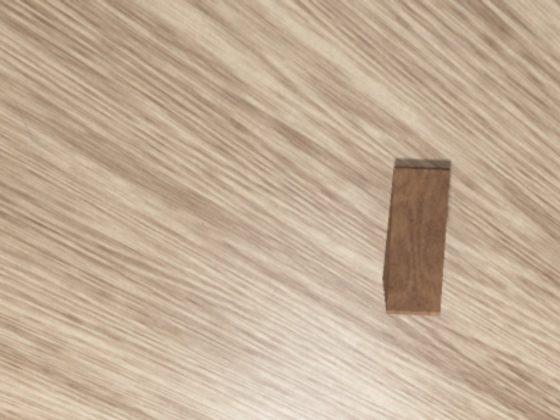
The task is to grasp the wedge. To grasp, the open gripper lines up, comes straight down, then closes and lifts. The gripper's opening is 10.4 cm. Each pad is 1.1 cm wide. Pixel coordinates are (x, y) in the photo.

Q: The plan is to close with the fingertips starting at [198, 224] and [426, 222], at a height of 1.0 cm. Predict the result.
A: A finger hits the wedge on the way in.
